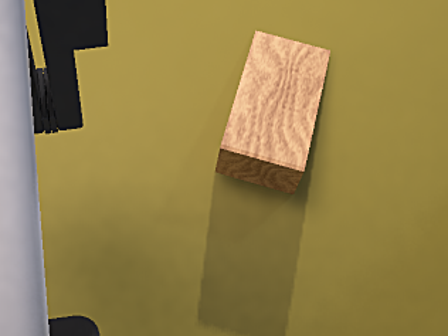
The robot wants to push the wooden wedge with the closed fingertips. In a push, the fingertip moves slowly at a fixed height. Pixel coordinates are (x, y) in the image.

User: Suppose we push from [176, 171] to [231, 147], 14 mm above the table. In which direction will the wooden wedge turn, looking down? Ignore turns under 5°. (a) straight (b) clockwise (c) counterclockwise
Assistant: c
